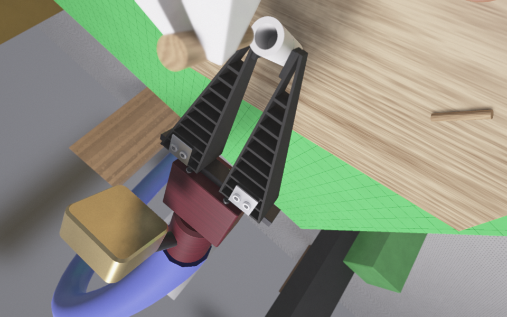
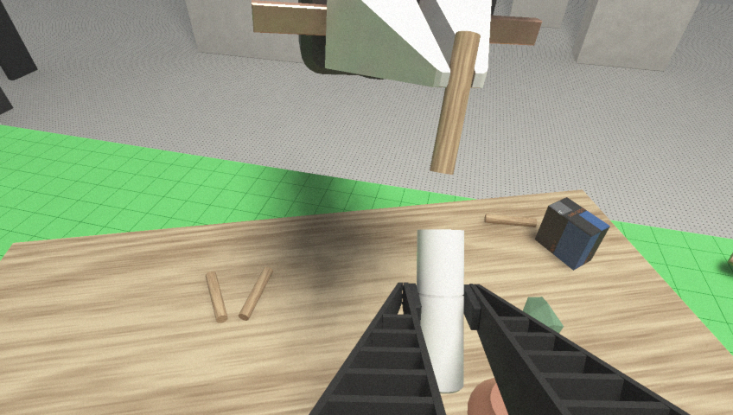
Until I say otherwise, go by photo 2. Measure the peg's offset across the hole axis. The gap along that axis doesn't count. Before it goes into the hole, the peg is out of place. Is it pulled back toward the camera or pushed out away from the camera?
Pulled back
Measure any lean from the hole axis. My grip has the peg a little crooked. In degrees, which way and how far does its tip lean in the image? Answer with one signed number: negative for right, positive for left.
10°
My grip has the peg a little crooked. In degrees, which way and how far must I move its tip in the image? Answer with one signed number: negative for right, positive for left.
-10°
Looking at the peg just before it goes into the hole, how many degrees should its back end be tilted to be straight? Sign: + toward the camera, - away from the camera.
-12°
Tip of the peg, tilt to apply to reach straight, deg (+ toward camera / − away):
12°
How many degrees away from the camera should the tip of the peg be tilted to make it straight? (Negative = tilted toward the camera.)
-12°
